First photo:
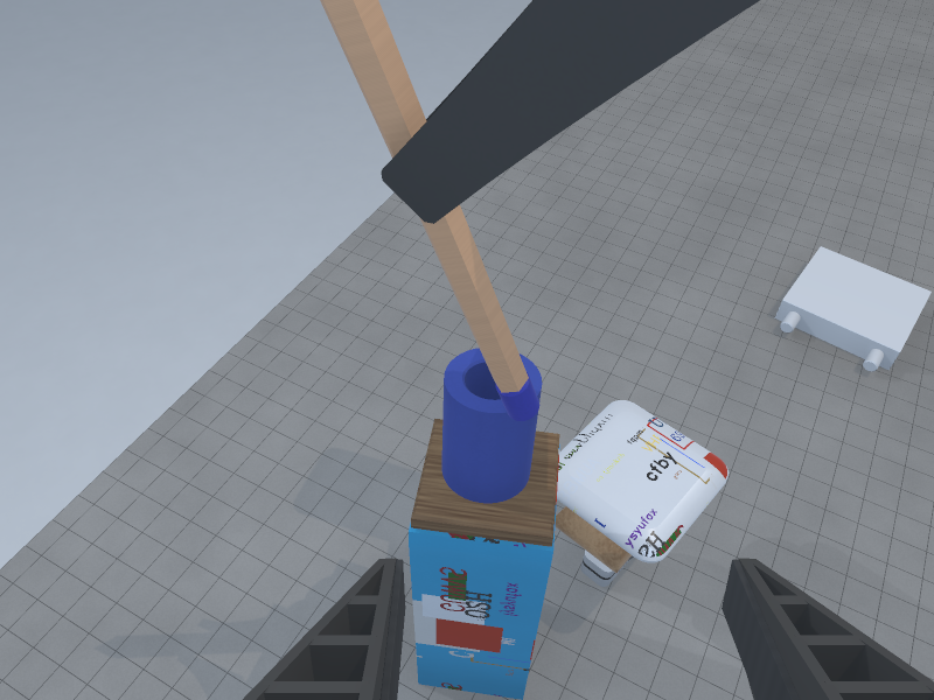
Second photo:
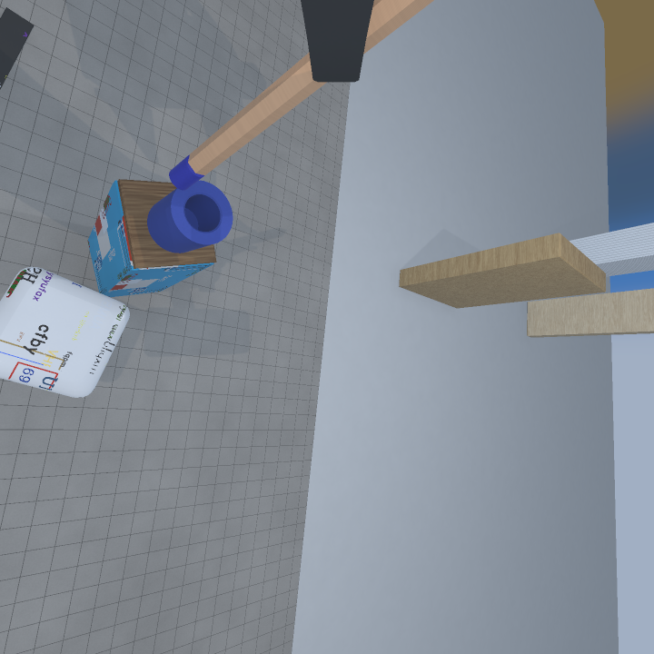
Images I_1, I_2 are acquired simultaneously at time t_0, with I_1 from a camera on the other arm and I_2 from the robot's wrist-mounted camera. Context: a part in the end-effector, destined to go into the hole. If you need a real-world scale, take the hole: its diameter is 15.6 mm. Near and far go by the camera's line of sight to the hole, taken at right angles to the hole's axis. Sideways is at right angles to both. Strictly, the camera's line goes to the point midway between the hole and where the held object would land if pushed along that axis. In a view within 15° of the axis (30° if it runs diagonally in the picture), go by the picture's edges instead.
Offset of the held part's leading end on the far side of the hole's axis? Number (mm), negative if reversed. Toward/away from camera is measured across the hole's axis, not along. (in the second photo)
-2.1
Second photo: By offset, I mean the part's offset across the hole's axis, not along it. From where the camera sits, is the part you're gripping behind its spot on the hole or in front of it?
In front
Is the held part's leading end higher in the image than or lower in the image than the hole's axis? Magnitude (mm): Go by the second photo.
Higher, 15.1 mm
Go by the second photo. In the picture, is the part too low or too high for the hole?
It's too high in the picture.
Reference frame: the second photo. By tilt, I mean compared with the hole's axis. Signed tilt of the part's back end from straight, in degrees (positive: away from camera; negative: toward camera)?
+22°
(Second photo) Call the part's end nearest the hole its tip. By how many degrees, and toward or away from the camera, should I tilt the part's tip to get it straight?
22 degrees, away from the camera.
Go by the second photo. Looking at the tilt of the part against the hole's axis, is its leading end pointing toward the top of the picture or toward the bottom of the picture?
Down
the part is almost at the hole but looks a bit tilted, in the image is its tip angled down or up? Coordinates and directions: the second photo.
its tip is angled down.
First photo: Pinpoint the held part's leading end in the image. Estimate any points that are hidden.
(524, 409)
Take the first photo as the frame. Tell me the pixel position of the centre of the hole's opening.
(493, 378)
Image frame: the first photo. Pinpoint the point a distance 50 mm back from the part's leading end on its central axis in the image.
(469, 281)
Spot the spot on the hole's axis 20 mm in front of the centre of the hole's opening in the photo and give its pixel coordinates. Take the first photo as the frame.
(497, 320)
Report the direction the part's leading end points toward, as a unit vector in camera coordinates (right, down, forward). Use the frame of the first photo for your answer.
[0.29, 0.60, 0.75]
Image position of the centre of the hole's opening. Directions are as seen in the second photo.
(203, 212)
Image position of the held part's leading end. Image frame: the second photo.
(177, 180)
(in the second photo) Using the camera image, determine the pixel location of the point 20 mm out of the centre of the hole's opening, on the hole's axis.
(223, 203)
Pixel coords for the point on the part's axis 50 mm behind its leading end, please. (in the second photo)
(264, 111)
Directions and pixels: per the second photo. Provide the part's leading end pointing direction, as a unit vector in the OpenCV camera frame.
[-0.79, 0.22, 0.56]
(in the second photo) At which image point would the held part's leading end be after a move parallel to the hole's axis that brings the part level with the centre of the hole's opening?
(176, 181)
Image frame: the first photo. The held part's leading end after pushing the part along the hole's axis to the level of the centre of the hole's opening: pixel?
(523, 413)
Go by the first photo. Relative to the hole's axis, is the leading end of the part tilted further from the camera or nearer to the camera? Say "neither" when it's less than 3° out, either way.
Further
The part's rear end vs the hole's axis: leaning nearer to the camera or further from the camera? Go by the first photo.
Nearer
